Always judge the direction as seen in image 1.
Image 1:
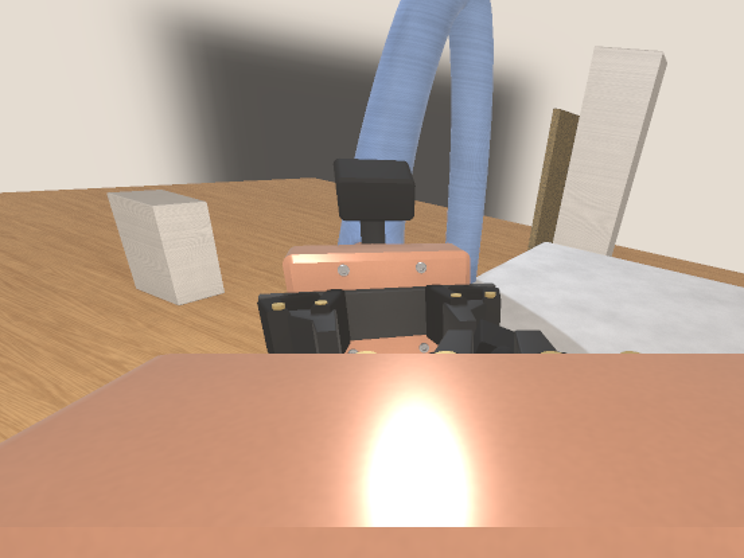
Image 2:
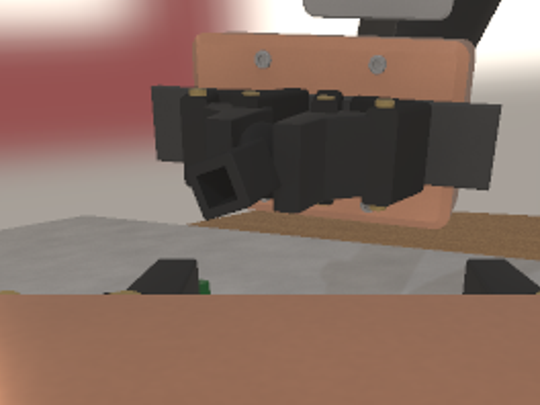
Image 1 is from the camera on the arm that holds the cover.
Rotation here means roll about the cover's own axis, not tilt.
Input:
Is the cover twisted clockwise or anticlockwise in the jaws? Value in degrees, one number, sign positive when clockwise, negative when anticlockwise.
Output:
21.6
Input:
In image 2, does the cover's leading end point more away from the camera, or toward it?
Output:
toward
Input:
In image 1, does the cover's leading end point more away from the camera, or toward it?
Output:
away
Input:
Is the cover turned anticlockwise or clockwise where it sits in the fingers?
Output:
clockwise
